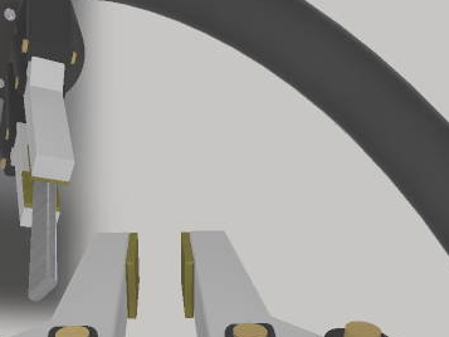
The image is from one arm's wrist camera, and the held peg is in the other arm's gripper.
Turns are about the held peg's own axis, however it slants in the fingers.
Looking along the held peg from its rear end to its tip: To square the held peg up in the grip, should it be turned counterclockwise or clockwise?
clockwise

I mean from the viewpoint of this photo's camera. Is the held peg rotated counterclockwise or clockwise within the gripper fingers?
clockwise

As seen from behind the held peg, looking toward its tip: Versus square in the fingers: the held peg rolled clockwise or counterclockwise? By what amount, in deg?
counterclockwise, 26.8°

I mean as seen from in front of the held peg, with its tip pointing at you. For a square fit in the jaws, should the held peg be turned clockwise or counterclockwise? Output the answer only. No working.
counterclockwise
